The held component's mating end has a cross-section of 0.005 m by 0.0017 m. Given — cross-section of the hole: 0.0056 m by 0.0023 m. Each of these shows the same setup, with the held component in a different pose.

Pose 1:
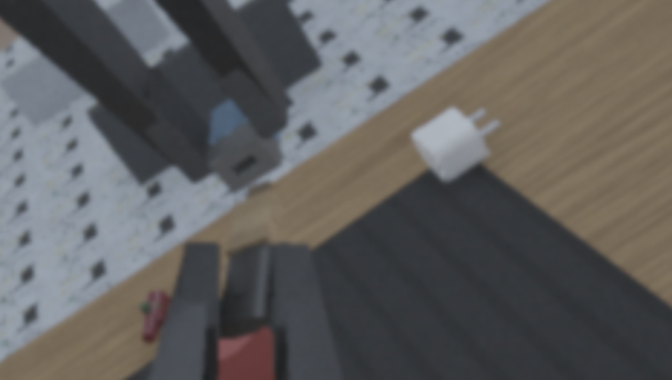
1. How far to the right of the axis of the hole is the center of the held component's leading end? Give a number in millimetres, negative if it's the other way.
+3.3
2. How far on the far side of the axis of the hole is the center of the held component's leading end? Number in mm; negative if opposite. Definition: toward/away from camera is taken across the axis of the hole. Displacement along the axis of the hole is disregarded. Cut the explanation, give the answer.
-1.7
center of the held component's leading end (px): [260, 186]
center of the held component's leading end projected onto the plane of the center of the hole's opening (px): [260, 159]
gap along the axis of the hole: 10.3 mm

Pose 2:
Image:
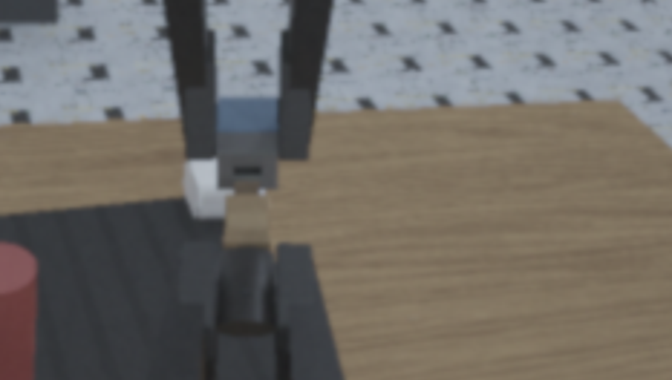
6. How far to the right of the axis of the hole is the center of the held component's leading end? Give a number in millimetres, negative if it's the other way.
0.0
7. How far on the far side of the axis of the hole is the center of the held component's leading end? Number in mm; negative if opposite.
0.0
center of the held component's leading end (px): [247, 185]
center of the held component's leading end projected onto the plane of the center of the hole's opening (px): [247, 172]
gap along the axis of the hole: 4.8 mm

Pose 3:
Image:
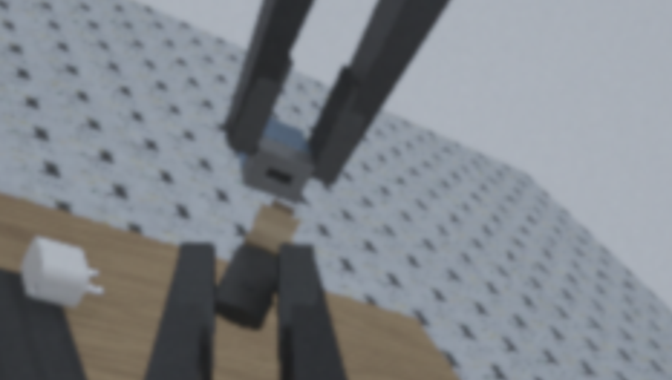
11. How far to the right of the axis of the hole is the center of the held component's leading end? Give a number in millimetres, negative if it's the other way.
-0.5
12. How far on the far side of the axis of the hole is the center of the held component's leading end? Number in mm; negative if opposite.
+1.8
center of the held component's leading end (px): [283, 206]
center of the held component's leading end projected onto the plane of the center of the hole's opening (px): [278, 185]
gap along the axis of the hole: 10.9 mm
